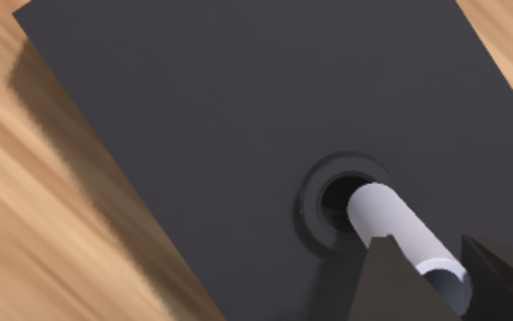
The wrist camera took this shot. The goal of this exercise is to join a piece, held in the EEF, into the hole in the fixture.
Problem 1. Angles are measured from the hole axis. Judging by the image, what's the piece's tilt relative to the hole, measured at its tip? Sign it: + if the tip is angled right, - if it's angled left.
-3°

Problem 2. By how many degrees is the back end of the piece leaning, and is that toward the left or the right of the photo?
3°, toward the right.

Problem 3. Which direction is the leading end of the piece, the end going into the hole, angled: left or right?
left

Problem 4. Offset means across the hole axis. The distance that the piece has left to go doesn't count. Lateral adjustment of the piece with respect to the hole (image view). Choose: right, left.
Left

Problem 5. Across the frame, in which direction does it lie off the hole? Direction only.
right
